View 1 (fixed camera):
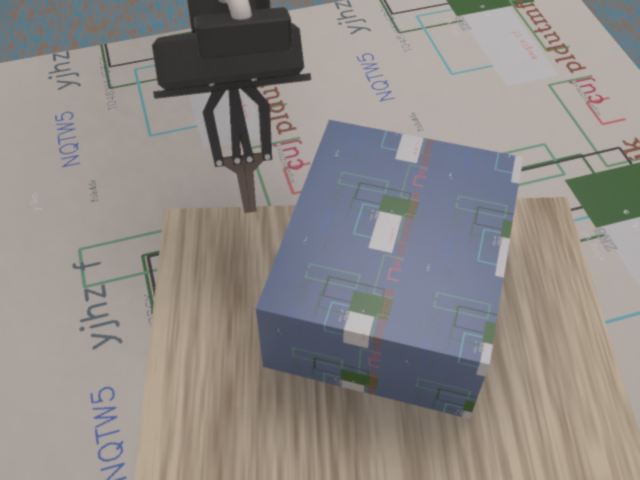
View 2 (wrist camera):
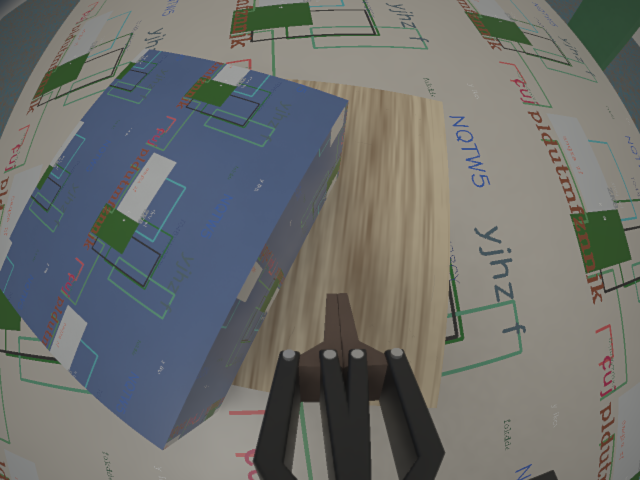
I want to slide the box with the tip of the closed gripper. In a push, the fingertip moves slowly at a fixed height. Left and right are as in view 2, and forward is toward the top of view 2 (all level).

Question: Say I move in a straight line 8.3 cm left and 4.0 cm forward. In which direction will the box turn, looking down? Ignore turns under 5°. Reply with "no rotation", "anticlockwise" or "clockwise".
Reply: no rotation

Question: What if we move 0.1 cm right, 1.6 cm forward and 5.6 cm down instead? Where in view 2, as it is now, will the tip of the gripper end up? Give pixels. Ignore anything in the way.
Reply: [332, 295]

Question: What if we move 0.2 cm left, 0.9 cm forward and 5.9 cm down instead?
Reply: [327, 305]
